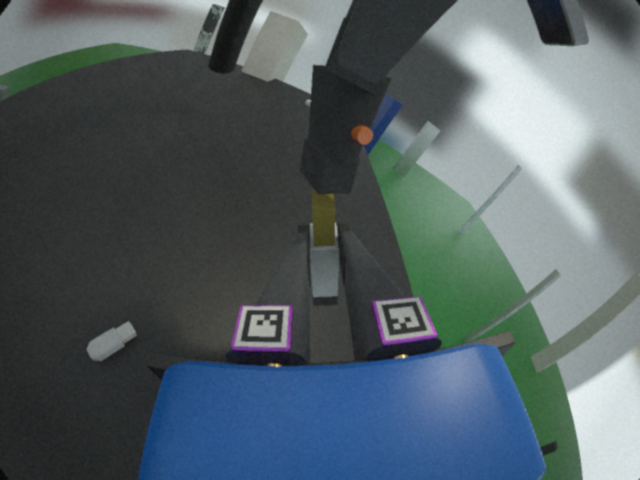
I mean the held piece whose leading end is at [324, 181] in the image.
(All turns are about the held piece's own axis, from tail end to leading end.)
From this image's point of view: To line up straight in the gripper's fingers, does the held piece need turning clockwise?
yes
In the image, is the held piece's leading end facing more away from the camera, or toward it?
away
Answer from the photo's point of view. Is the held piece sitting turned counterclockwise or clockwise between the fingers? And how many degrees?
counterclockwise, 21.1°
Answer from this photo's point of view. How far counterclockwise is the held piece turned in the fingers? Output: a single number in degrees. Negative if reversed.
21.1
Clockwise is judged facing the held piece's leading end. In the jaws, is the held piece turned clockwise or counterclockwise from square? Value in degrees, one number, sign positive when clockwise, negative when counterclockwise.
21.1
